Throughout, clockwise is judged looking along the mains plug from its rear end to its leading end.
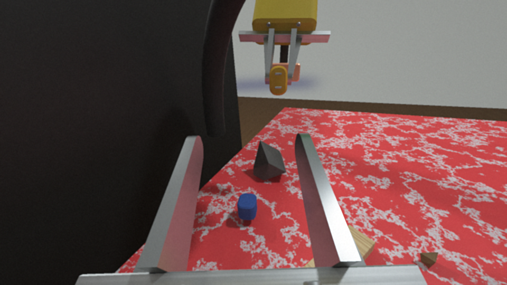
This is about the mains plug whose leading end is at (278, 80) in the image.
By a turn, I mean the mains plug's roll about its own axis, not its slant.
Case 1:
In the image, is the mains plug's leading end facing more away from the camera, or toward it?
Toward
